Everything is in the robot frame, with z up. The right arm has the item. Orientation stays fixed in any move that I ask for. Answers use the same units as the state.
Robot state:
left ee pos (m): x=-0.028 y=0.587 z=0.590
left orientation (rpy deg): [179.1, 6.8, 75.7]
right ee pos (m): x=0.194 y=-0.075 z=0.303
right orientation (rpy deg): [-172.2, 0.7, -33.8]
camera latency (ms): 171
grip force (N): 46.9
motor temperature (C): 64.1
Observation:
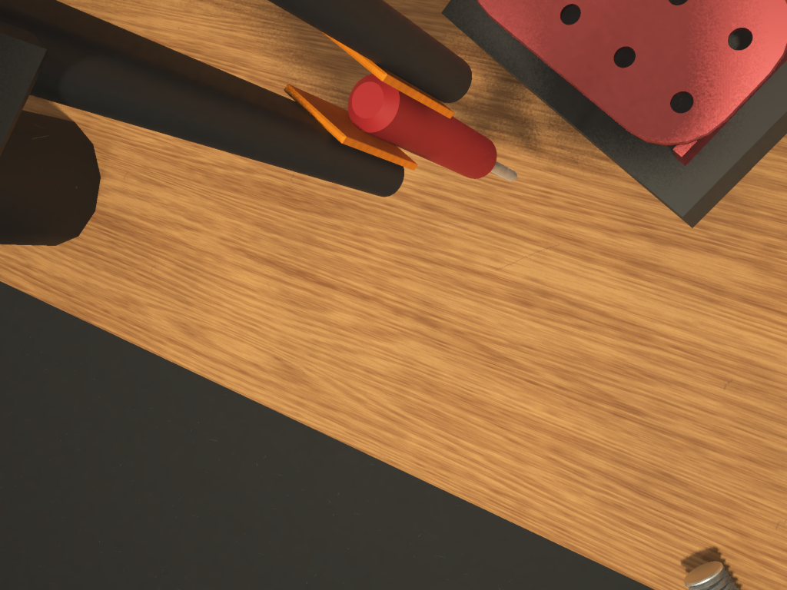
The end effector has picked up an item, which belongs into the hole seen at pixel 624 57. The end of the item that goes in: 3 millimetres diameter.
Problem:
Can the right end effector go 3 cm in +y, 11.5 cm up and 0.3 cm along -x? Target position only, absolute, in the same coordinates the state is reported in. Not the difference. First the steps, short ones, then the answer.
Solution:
Now at x=0.194 y=-0.075 z=0.303
Move by x=-0.003 y=0.030 z=0.115
x: 0.194 - 0.003 = 0.191
y: -0.075 + 0.030 = -0.045
z: 0.303 + 0.115 = 0.418
=> x=0.191 y=-0.045 z=0.418
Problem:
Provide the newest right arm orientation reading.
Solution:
[-172.2, 0.7, -33.8]
